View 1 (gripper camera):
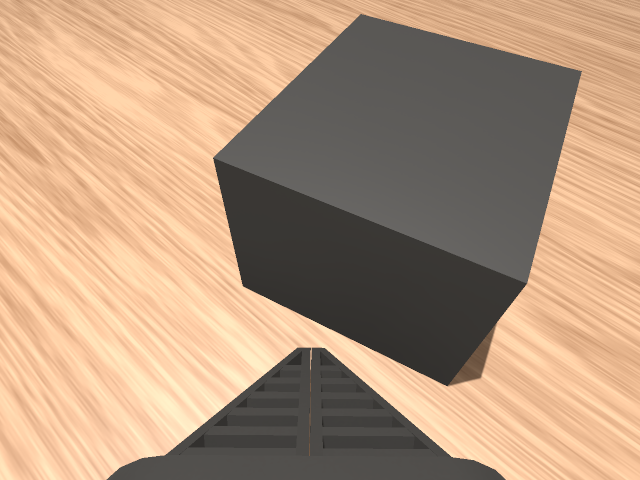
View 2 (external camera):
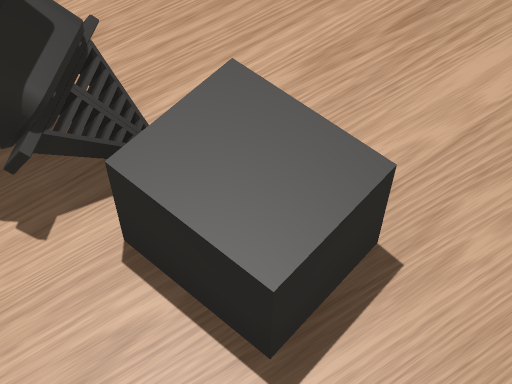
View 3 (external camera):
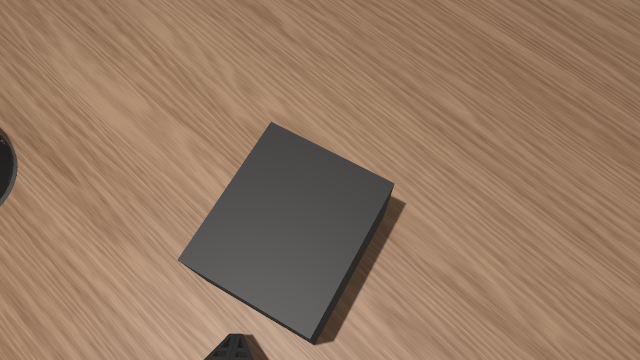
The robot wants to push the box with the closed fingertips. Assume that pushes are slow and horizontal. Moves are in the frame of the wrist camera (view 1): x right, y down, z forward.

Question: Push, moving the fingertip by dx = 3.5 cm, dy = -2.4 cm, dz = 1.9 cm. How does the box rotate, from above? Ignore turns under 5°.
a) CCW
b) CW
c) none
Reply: a
